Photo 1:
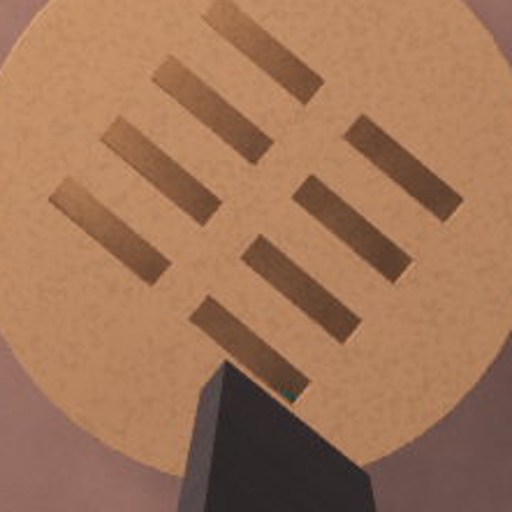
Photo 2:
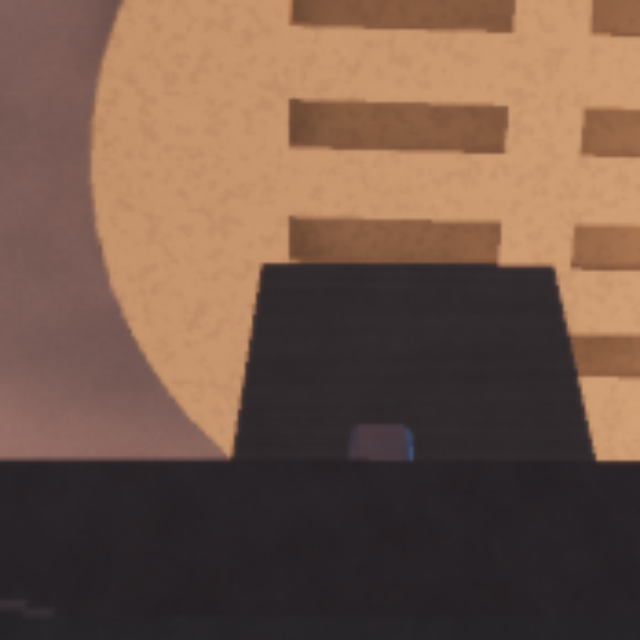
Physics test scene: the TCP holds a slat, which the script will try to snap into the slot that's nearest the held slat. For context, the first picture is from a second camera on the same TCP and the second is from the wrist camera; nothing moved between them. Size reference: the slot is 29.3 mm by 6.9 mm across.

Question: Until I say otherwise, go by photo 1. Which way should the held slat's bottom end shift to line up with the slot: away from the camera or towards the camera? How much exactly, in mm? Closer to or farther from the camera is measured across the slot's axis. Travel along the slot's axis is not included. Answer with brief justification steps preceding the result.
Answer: Photo 1: tip at x=285, y=432, slot at x=302, y=290
Photo 2: tip at x=407, y=290, slot at x=398, y=126
Let g be the gap along the axis, d the offset away from photo 1's camera, and s the offset to the right in photo 1
s ≈ -2.8 mm
In photo 1 it looks 20.8 mm out along the axis: 0.31 g + 0.95 d + 0.02 s = 20.8
In photo 2 it looks 16.2 mm out along the axis: 0.34 g - 0.76 d + 0.56 s = 16.2
Solving: g = 58.6 mm, d = 2.8 mm
Answer: Towards, 2.8 mm
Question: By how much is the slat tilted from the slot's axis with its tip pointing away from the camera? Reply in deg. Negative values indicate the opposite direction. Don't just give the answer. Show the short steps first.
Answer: If it were straight, the slat would be seen about 25° from end-on
It's seen about 23° from end-on
Its tail end leans 25 - 23 = 2° towards the camera, so its tip points away from the camera
Answer: +2
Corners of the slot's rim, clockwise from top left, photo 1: x=260, y=233, x=364, y=322, x=343, y=346, x=239, y=258
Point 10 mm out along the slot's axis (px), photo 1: x=302, y=306
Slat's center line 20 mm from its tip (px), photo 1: x=286, y=496
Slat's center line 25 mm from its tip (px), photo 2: x=411, y=428
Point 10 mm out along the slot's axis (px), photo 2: x=398, y=153
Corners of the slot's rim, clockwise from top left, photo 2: x=288, y=99, x=508, y=105, x=505, y=153, x=288, y=147
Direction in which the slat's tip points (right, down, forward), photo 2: [-0.01, -0.43, 0.90]
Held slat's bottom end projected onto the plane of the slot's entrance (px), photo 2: x=401, y=98
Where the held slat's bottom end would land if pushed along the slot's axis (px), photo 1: x=288, y=303
